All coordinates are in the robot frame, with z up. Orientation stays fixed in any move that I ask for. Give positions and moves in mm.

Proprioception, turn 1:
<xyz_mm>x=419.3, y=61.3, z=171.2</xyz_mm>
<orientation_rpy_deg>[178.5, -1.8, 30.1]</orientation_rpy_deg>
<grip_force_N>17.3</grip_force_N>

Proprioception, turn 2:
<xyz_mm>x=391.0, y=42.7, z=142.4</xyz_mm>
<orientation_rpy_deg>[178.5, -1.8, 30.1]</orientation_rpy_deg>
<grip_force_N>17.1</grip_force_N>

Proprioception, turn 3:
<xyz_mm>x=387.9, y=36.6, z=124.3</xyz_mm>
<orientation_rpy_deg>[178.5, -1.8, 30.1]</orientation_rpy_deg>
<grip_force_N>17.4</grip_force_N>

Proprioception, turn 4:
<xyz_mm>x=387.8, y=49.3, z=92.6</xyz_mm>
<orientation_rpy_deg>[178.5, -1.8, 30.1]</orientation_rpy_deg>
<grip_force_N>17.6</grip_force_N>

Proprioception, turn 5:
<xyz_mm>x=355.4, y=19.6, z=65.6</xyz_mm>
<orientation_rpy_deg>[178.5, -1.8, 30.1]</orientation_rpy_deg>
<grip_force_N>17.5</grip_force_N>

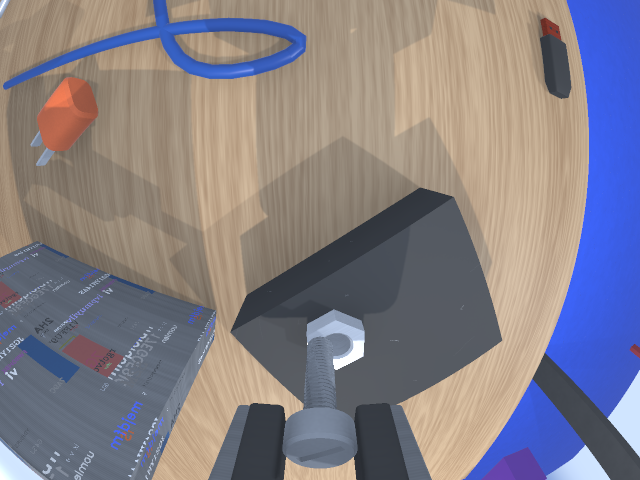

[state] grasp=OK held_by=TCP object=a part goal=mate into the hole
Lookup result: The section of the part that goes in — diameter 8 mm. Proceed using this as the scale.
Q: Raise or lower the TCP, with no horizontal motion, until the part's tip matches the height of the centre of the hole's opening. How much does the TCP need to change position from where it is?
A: x=0.0, y=0.0, z=-1.7
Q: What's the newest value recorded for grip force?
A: 17.5 N
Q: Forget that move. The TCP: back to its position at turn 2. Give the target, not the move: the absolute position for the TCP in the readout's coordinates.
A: x=391.0, y=42.7, z=142.4
